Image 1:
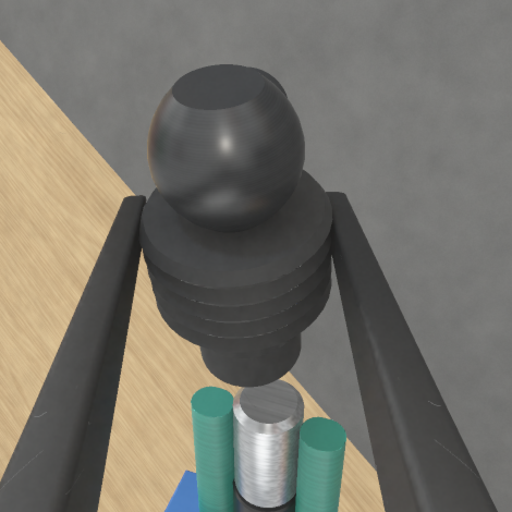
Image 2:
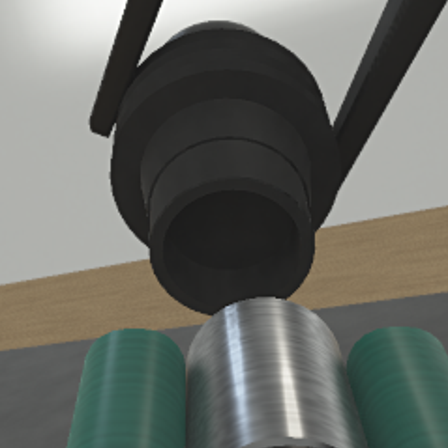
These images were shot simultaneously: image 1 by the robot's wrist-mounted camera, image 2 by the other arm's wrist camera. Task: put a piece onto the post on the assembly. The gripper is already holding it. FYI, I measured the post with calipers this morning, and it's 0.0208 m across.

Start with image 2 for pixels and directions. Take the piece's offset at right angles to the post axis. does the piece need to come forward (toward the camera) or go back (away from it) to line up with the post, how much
back, 6 mm
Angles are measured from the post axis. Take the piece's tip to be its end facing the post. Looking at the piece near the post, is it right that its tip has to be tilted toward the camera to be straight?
Yes
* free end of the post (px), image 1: x=268, y=399
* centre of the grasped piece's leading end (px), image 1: x=250, y=343
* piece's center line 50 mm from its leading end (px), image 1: x=232, y=195
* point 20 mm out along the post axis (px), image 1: x=269, y=348
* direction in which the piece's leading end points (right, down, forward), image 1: [0.08, 0.76, 0.64]
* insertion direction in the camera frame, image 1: [0.00, 0.86, 0.50]
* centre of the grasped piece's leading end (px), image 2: x=232, y=250
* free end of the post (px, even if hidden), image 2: x=263, y=362
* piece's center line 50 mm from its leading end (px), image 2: x=220, y=115
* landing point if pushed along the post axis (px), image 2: x=239, y=323
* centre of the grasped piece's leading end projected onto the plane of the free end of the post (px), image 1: x=251, y=411
